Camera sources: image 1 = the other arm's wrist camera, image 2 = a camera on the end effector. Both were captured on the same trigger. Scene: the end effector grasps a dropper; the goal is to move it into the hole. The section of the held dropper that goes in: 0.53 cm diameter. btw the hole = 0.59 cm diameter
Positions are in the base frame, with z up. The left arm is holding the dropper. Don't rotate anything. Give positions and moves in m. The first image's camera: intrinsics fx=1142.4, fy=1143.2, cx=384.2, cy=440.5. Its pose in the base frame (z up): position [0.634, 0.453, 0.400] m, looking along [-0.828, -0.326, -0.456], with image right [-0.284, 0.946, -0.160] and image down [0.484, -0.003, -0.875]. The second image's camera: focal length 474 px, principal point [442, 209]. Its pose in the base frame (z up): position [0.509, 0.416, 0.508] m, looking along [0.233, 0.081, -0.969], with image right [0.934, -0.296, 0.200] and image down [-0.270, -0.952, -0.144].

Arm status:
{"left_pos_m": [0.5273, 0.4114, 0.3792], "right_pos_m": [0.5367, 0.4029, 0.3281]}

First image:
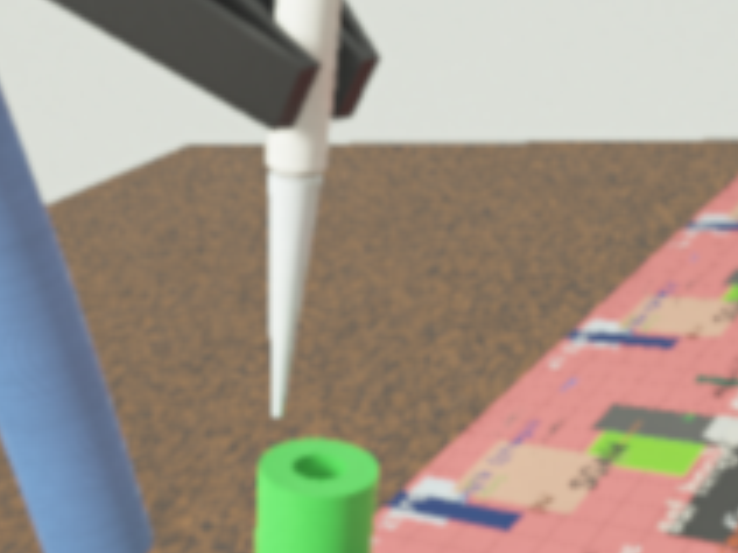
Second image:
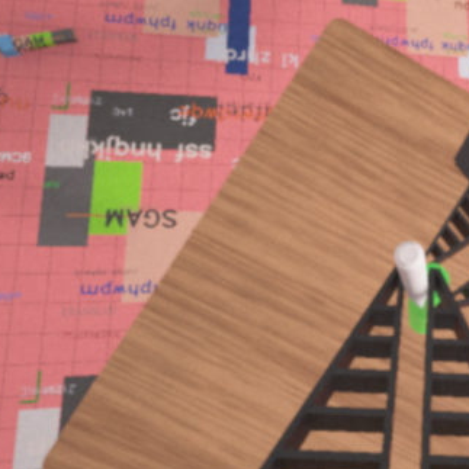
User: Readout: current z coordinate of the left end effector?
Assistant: 0.3792 m

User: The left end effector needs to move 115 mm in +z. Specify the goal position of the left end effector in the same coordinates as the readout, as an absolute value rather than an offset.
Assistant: [0.5273, 0.4114, 0.4942]
